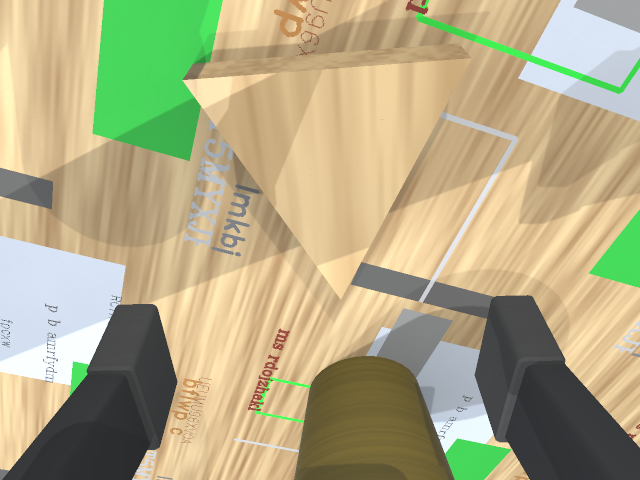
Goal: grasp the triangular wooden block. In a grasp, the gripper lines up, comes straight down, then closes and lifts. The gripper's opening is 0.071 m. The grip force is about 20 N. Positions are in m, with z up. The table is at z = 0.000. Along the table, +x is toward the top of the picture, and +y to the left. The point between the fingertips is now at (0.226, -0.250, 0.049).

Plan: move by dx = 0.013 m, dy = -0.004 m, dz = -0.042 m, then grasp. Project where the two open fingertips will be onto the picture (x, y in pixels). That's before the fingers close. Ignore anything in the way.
(211, 200) and (465, 194)

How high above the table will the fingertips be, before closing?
0.007 m

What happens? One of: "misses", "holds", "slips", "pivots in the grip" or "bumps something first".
holds

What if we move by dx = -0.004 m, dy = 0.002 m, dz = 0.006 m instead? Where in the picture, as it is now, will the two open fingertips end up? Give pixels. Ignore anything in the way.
(156, 378) and (478, 371)
